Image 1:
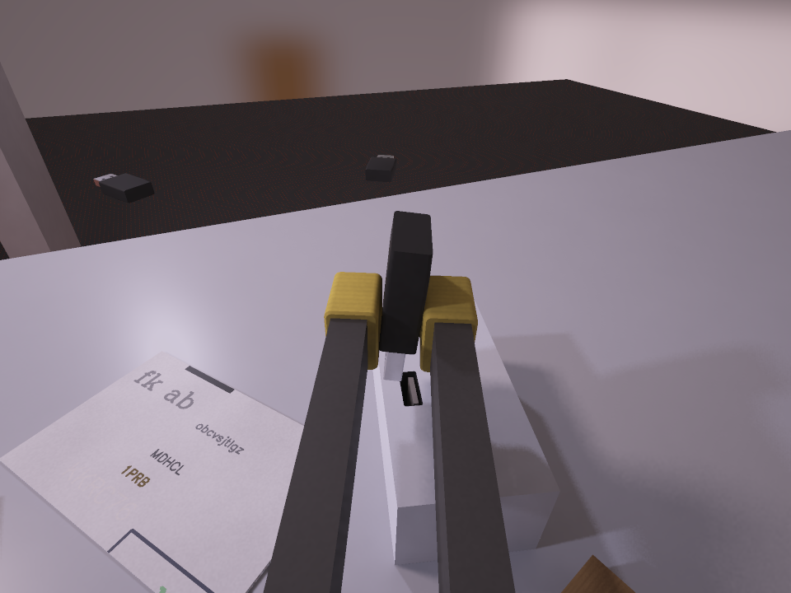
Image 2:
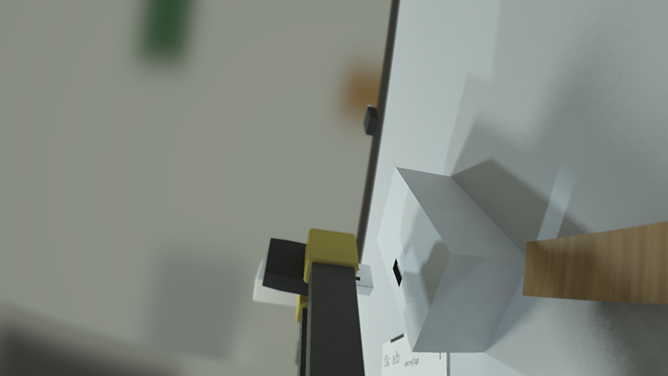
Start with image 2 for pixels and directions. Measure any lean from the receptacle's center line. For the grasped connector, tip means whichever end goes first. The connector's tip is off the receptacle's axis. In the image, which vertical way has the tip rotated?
Down
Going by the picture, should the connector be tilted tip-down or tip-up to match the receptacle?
tip-up
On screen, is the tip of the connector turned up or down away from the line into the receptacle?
down
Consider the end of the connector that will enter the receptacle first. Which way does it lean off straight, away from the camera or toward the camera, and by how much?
Away from the camera, 4°
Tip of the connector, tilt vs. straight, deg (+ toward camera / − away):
-4°
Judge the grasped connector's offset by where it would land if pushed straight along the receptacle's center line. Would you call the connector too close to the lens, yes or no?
No
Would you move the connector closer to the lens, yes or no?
Yes
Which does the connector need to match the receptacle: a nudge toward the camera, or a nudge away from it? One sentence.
It needs a nudge toward the camera.
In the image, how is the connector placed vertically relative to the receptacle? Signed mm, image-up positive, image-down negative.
-4.0 mm
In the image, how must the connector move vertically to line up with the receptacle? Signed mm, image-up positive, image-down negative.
+4.0 mm
